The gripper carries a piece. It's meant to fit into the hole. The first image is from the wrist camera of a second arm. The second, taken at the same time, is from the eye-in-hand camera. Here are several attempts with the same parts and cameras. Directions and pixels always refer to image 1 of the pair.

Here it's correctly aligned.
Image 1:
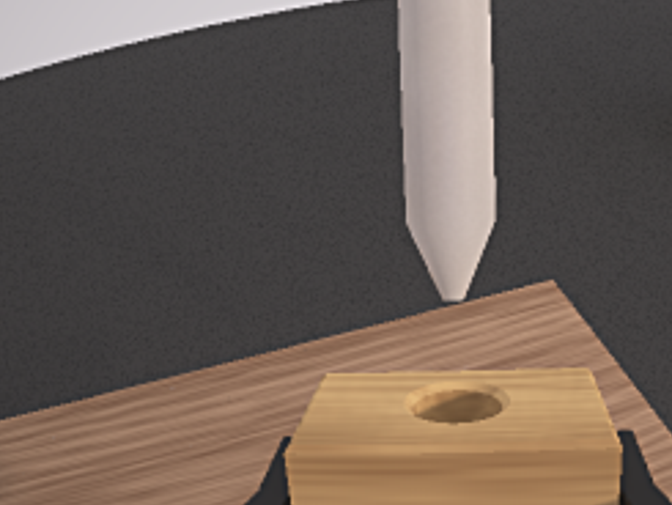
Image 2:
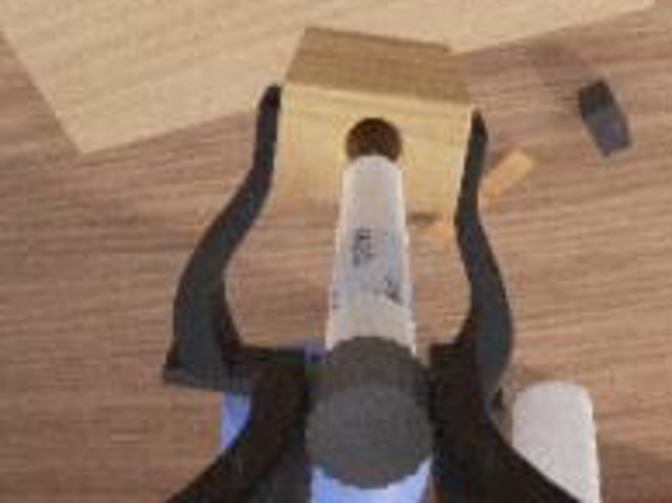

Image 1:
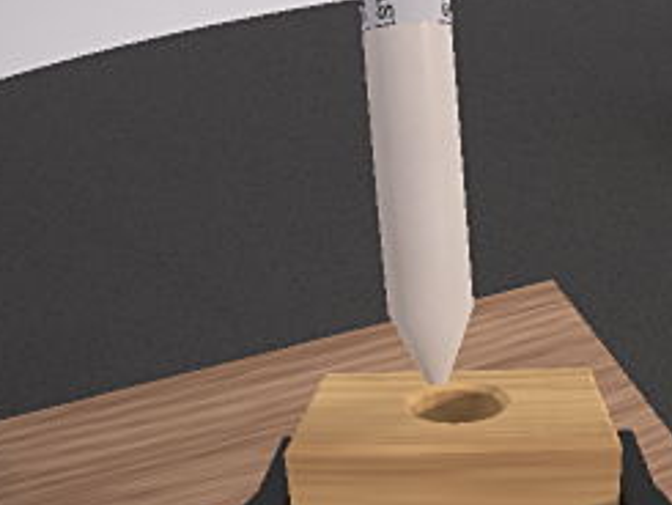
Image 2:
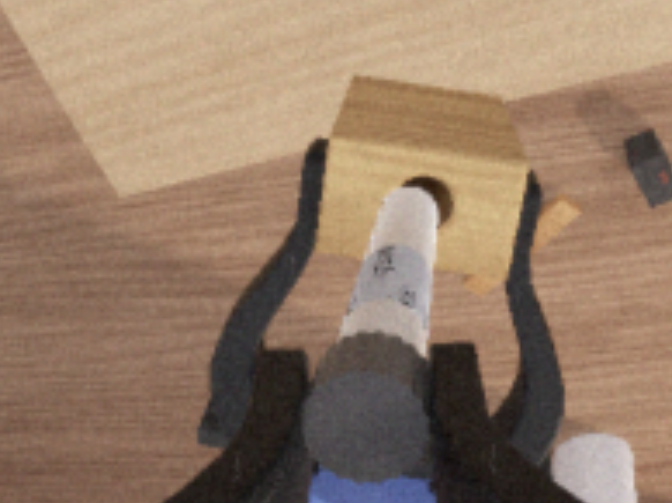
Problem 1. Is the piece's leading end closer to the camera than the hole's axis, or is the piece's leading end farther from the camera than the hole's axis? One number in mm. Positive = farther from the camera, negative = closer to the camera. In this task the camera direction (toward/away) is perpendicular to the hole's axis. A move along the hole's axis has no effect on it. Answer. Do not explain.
1.6

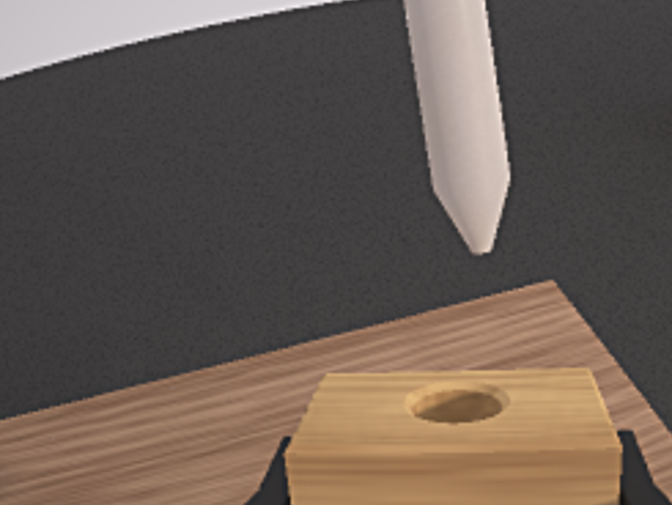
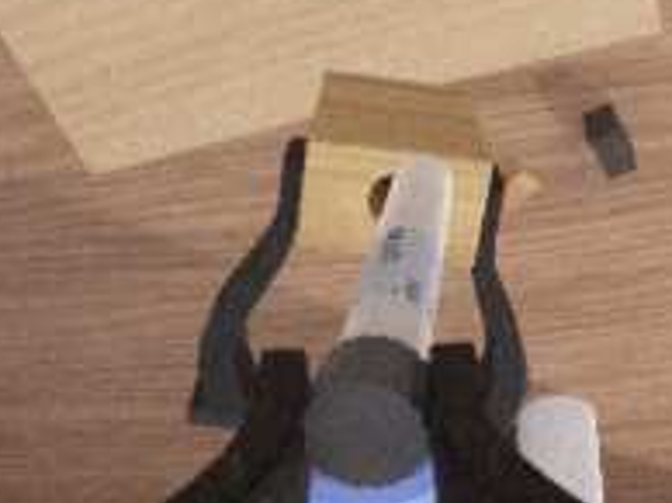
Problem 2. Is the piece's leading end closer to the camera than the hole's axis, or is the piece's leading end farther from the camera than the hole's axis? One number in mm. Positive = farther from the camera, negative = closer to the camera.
15.6
